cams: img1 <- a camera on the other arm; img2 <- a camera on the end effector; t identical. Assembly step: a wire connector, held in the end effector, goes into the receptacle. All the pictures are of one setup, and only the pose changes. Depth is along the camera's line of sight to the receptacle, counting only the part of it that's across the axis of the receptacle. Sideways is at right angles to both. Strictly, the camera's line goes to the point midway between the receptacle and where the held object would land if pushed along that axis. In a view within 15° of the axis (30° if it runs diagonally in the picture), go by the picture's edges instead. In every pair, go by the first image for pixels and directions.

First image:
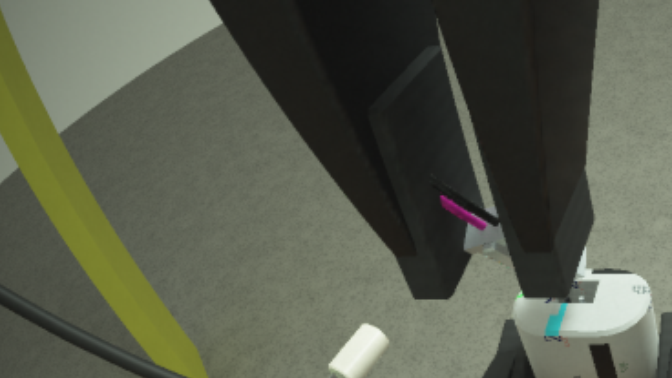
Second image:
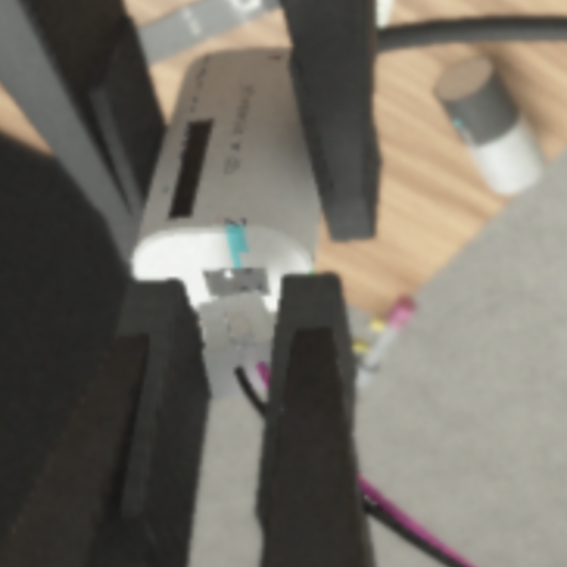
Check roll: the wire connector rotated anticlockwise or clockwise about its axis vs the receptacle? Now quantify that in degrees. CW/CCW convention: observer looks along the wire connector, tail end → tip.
0.0 degrees
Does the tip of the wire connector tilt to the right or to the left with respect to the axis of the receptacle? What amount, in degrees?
Right, 27.6 degrees

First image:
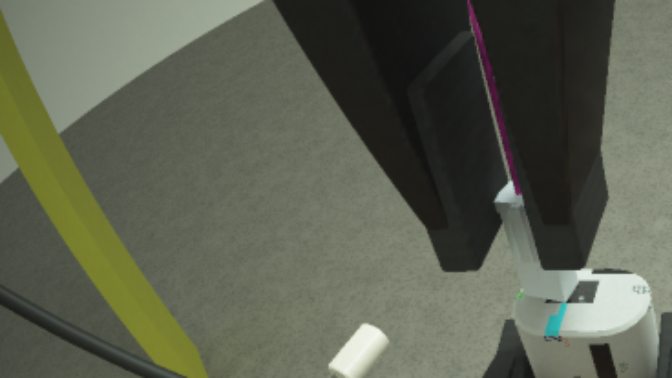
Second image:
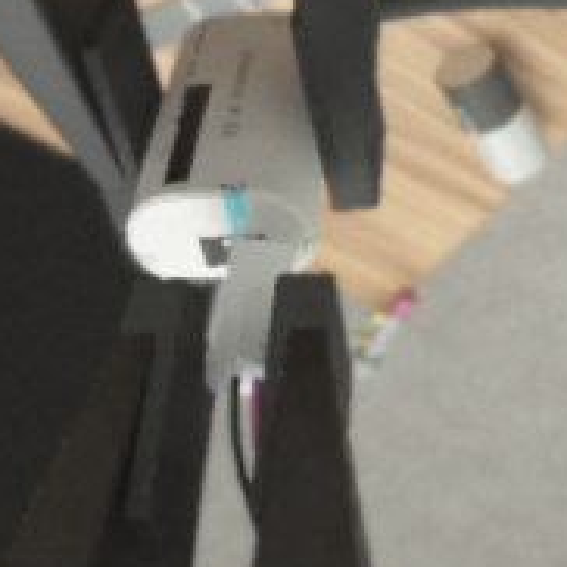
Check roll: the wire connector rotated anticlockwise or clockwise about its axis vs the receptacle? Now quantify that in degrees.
Clockwise, 13.6 degrees

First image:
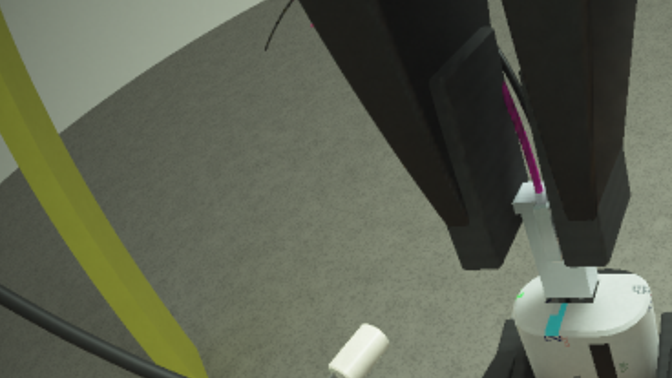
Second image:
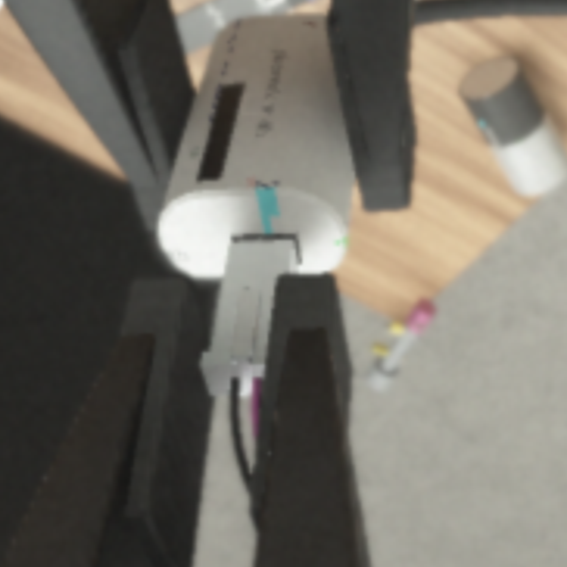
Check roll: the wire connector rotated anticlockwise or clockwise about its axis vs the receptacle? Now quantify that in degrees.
0.0 degrees
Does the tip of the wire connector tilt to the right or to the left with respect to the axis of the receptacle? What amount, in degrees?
Right, 0.6 degrees

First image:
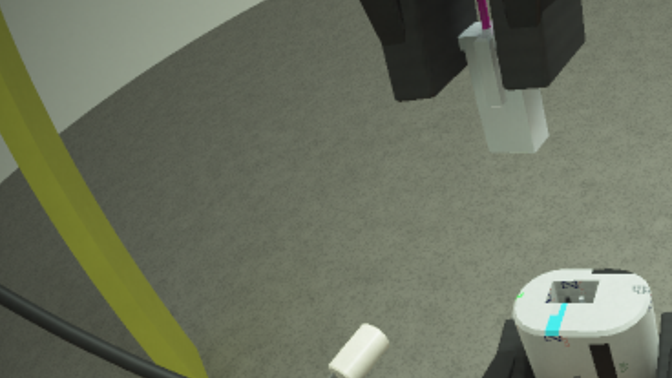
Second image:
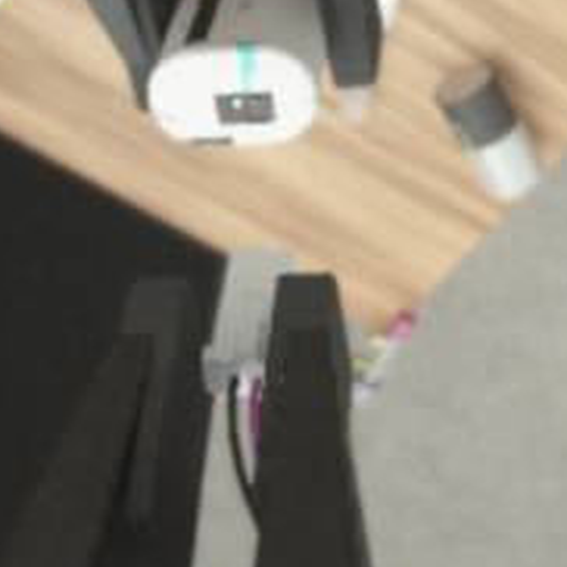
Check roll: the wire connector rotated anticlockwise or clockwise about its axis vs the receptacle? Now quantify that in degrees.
Clockwise, 8.4 degrees
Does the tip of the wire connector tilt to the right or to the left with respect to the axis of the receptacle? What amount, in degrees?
0.0 degrees
